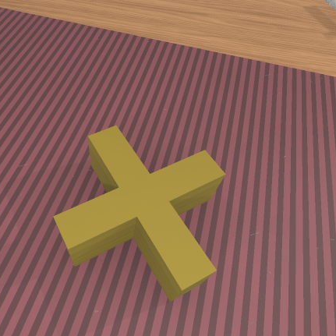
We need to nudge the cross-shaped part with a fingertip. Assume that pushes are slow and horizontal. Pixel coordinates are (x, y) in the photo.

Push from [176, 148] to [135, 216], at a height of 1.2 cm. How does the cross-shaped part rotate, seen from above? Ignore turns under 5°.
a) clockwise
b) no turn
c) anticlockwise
b

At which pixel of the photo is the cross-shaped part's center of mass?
[141, 207]
